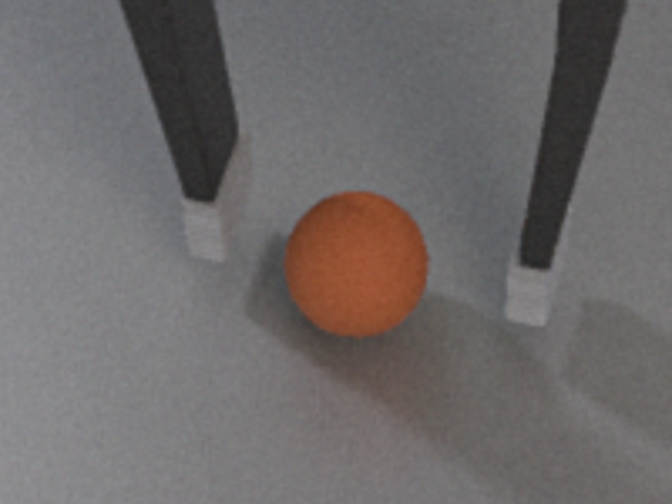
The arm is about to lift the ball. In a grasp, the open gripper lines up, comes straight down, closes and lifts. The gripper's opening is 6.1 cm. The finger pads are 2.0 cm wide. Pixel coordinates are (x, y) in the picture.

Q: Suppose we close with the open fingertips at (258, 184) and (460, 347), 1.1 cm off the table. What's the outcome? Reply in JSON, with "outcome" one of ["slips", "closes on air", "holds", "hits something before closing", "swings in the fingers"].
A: {"outcome": "holds"}
